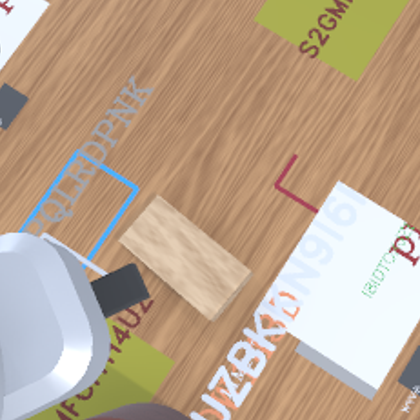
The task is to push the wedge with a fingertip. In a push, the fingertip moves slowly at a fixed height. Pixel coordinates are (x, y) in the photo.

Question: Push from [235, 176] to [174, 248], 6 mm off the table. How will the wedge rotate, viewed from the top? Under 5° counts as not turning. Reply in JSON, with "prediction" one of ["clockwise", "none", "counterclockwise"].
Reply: {"prediction": "counterclockwise"}
